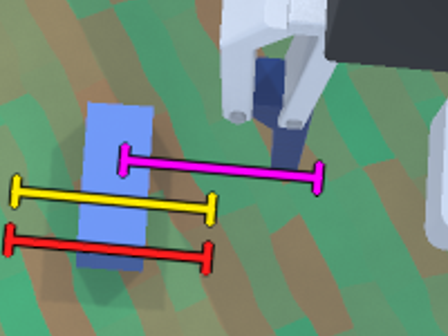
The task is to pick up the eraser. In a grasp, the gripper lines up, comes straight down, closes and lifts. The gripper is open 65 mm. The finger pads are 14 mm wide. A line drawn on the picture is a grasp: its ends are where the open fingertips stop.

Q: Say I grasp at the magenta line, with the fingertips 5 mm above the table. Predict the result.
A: A finger hits the eraser on the way in.
